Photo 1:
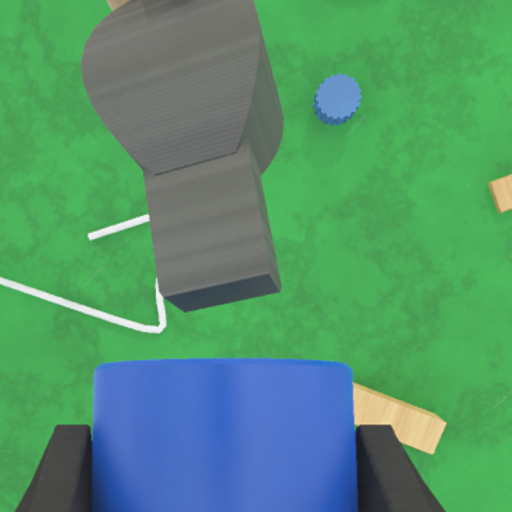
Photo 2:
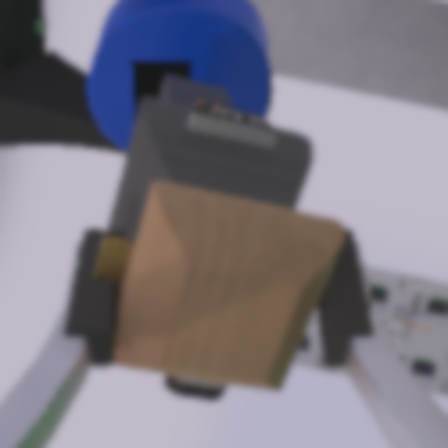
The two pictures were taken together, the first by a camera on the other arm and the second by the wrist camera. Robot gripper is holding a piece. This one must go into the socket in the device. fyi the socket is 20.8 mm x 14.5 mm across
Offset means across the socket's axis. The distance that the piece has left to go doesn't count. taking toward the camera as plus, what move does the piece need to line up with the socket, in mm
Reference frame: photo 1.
+5 mm
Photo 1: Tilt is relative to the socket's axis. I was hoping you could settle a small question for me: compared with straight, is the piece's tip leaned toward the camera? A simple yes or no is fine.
Yes
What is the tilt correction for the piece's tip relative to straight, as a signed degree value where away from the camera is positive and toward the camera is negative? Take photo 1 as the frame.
+6.1°
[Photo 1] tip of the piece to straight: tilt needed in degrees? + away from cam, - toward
+6.1°
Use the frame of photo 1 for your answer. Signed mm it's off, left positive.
2 mm
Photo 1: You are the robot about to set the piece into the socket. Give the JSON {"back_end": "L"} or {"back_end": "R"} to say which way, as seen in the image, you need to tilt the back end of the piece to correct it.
{"back_end": "R"}
